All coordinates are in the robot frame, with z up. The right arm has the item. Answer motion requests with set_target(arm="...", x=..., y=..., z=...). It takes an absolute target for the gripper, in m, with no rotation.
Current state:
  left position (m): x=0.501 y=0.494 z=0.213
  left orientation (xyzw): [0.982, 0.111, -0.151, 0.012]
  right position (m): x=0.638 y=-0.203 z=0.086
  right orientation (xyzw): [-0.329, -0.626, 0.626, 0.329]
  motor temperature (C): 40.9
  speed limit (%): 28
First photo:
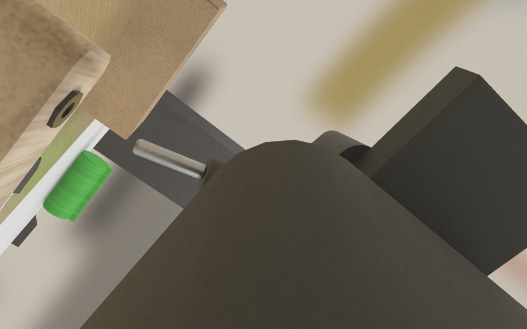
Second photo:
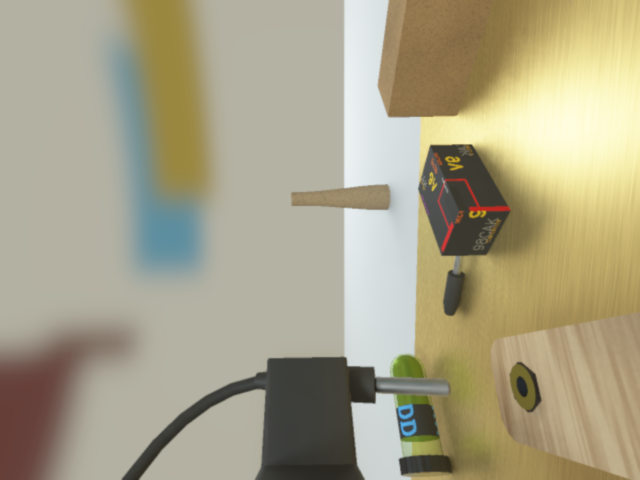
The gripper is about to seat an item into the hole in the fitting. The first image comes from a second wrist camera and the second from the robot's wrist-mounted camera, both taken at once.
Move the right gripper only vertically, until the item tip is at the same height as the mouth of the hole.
set_target(arm="right", x=0.638, y=-0.203, z=0.070)
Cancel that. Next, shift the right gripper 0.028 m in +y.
set_target(arm="right", x=0.638, y=-0.175, z=0.086)
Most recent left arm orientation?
[0.982, 0.111, -0.151, 0.012]
